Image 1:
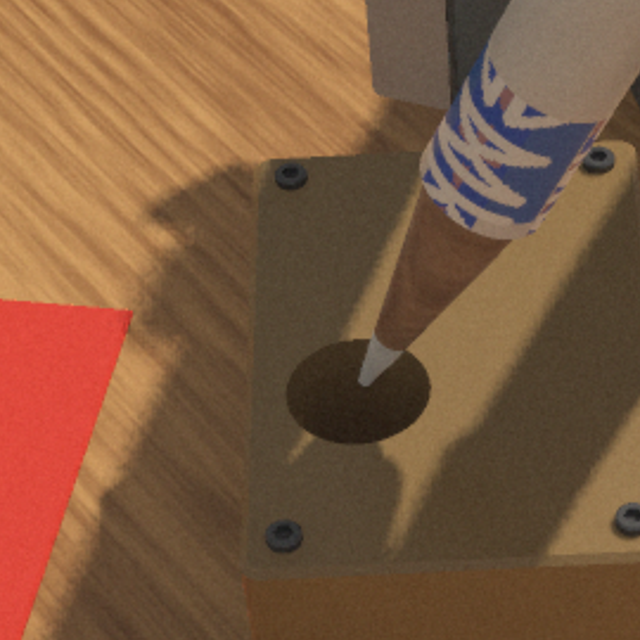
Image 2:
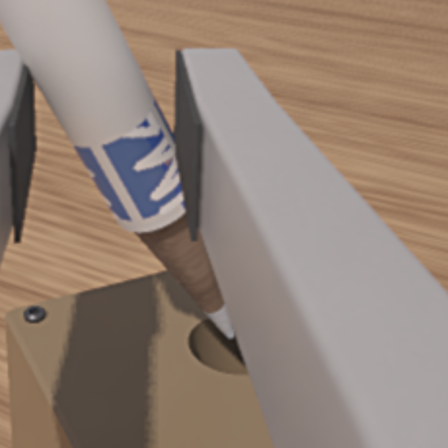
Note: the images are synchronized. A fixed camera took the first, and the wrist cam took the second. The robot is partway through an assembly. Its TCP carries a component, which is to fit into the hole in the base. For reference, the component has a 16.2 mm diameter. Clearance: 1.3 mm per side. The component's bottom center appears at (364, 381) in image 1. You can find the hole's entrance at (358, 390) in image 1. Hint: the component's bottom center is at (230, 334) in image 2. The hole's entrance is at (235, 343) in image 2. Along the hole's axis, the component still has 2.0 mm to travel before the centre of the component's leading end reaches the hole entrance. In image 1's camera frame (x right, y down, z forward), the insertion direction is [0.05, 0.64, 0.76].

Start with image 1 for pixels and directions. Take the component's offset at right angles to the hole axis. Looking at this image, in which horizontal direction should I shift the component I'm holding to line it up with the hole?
To the left.
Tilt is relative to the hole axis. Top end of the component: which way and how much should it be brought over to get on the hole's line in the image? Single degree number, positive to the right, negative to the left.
-26°
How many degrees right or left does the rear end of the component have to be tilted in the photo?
26° left.
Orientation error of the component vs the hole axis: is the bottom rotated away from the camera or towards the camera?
Away
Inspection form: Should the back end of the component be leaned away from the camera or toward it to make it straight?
The back end should be leaned 4° away from the camera.
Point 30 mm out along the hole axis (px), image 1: (340, 217)
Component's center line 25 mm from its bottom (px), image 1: (442, 253)
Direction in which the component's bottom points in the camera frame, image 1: [-0.39, 0.57, 0.72]
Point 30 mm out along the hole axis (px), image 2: (242, 209)
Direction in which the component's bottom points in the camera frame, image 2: [0.42, 0.79, 0.44]
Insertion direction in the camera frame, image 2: [0.00, 0.94, 0.34]
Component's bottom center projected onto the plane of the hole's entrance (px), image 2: (230, 343)
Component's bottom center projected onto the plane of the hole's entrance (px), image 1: (365, 392)
